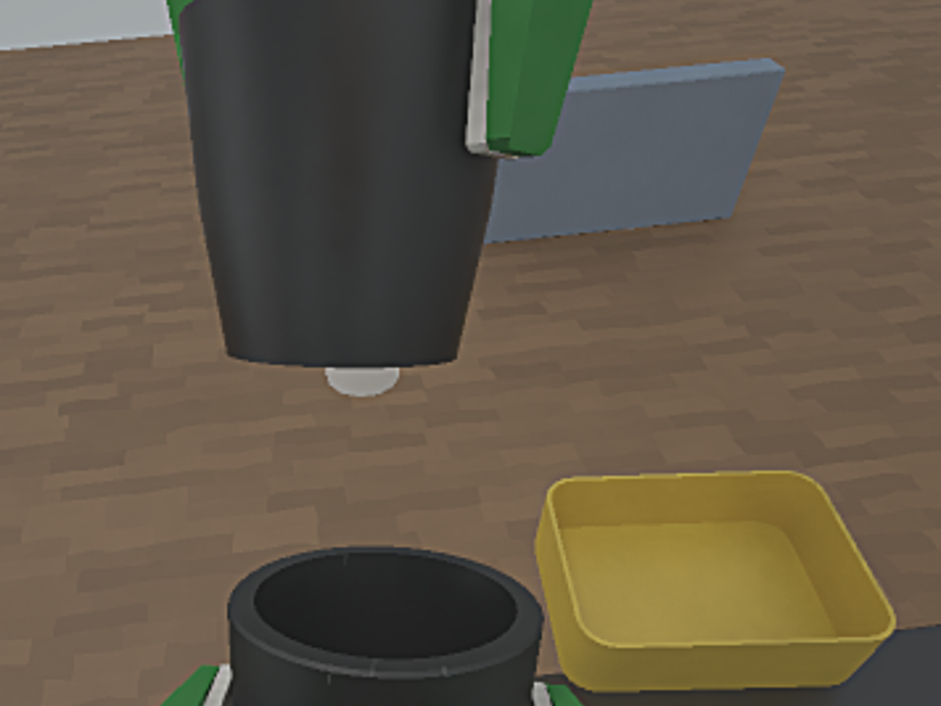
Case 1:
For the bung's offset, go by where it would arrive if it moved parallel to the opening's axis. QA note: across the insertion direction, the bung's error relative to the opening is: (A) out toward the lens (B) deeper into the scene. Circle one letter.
B
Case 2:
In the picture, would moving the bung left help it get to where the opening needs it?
No
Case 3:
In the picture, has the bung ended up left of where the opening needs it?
Yes
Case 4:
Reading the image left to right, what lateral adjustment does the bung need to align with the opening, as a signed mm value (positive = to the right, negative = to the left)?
+5.4 mm
